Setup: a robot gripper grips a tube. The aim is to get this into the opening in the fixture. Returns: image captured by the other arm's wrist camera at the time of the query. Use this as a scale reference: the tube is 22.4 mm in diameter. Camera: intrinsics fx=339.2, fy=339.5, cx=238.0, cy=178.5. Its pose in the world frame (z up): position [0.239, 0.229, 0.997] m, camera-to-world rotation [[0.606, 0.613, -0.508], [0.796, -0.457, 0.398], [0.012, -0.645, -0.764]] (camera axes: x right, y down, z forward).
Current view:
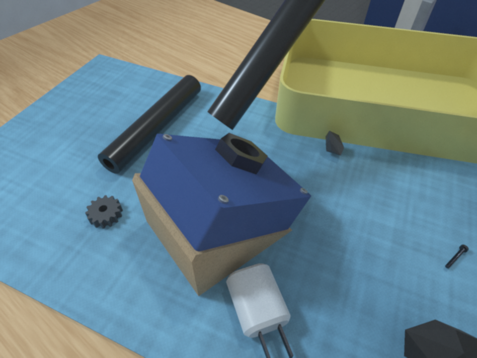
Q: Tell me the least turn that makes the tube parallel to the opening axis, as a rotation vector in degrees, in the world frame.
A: [18, 4, -2]

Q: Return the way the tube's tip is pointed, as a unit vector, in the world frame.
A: [0.07, -0.78, -0.62]

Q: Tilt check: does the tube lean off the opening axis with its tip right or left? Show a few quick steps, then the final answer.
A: Tip at (219, 121)
50 mm back along its center line: (261, 62)
If it were straight, that would be at (252, 55)
The difference has a component of 10.3 px right
At about 1.49 px/mm, that's 10.3 / 1.49 = 6.9 mm
Its rear end leans asin(6.9 / 50) = 8° that way, so its tip points left
=> left

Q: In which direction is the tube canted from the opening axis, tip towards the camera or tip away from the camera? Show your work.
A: If it were straight, the tube would be seen about 72° from end-on
It's seen about 89° from end-on
Its rear end leans 89 - 72 = 17° away from the camera, so its tip points towards the camera
=> towards

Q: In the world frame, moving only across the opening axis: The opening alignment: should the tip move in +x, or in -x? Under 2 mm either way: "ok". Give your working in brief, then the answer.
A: Move right ≈ 24.3 mm, along [0.78, 0.52, -0.35]
Move away from the camera ≈ -10.5 mm, along [-0.63, 0.65, -0.43]
x: 24.3 × 0.78 + -10.5 × -0.63 = 25.6 mm
=> +x

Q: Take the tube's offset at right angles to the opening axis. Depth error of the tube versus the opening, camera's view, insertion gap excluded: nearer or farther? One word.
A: farther

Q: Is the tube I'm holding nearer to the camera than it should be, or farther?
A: It's farther than it should be.

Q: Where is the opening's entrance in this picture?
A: (245, 147)

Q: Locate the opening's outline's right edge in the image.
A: (259, 155)

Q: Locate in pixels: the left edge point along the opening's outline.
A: (230, 139)

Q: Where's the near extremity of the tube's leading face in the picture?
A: (219, 121)

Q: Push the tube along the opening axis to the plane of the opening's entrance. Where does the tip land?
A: (217, 126)
